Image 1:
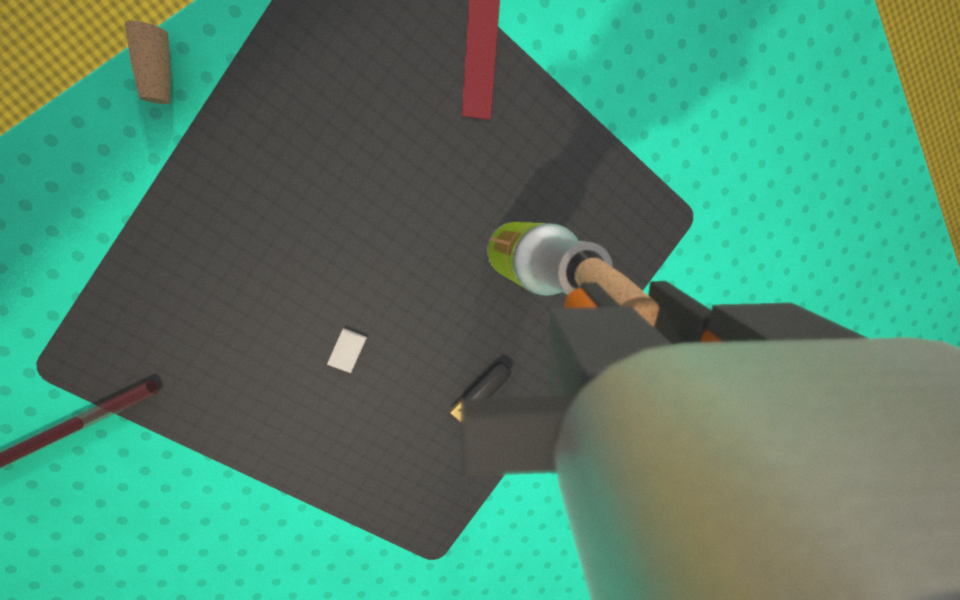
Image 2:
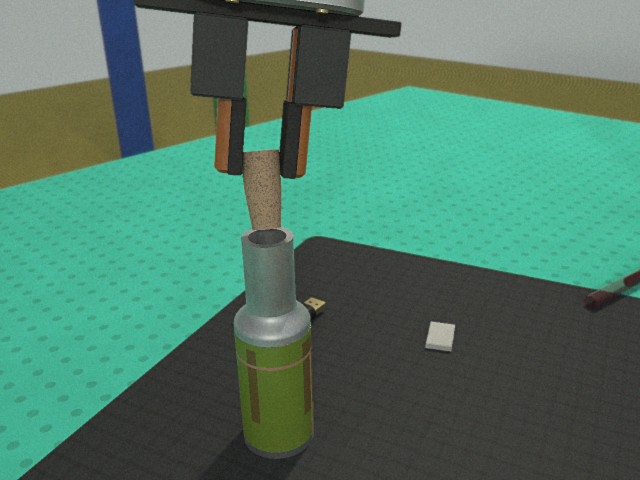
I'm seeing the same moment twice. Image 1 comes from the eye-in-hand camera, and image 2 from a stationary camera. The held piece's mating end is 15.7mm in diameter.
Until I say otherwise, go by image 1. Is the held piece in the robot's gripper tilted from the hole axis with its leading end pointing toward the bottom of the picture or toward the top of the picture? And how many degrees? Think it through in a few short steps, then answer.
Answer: Leading end at (590, 272)
20 mm back along its center line: (614, 299)
If it were straight, that would be at (617, 280)
The difference has a component of 18.7 px toward the bottom of the picture
At about 3.01 px/mm, that's 18.7 / 3.01 = 6.2 mm
Its back end leans asin(6.2 / 20) = 18° that way, so its leading end points toward the top of the picture
Answer: 18° up
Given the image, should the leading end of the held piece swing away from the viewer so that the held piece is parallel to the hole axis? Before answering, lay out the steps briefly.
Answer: Leading end at (590, 272)
20 mm back along its center line: (614, 299)
If it were straight, that would be at (617, 280)
The difference has a component of 5.8 px away from the viewer
At about 2.69 px/mm, that's 5.8 / 2.69 = 2.2 mm
Its back end leans asin(2.2 / 20) = 6° that way, so its leading end points toward the viewer
Answer: yes
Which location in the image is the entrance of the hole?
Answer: (585, 271)
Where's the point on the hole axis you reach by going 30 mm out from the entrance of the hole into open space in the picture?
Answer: (626, 283)
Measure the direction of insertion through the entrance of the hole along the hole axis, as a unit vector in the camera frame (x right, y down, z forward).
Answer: [-0.18, -0.20, 0.96]
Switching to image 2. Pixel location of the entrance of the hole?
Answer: (267, 236)
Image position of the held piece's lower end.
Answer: (266, 228)
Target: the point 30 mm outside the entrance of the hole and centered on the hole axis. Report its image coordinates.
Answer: (263, 170)
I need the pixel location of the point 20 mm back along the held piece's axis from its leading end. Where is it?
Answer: (262, 181)
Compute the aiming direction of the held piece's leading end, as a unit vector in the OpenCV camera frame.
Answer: [0.09, 0.99, 0.09]
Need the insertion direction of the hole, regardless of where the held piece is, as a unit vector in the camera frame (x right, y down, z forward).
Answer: [0.02, 0.91, 0.41]
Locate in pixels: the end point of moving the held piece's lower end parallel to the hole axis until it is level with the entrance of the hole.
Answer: (267, 236)
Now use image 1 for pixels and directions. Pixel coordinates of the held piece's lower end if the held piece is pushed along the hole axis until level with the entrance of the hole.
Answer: (585, 271)
